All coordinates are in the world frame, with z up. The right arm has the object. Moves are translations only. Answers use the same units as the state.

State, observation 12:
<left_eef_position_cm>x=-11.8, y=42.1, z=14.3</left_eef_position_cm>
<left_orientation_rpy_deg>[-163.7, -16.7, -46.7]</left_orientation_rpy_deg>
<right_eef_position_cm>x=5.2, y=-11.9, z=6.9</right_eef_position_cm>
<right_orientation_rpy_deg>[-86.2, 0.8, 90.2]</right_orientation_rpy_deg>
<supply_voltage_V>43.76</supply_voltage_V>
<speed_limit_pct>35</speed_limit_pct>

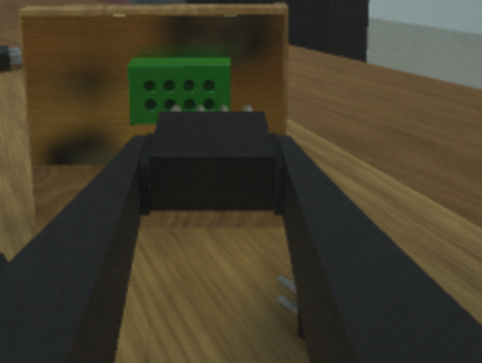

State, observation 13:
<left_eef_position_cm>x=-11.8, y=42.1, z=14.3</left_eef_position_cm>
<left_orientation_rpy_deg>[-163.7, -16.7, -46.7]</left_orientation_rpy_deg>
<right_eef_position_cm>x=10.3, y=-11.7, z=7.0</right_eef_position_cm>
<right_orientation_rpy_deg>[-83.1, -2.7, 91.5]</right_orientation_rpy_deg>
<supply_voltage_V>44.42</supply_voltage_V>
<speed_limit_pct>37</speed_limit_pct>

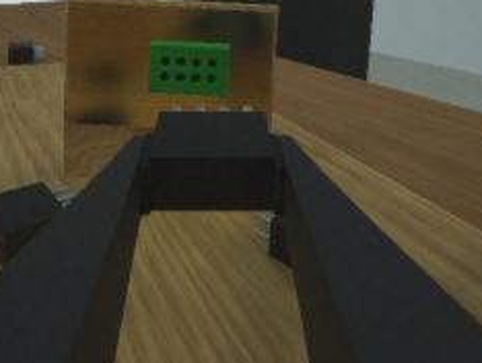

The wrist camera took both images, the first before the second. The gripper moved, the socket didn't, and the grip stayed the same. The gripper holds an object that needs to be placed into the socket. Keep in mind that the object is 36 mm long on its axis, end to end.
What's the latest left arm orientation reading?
[-163.7, -16.7, -46.7]
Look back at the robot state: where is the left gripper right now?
x=-11.8, y=42.1, z=14.3
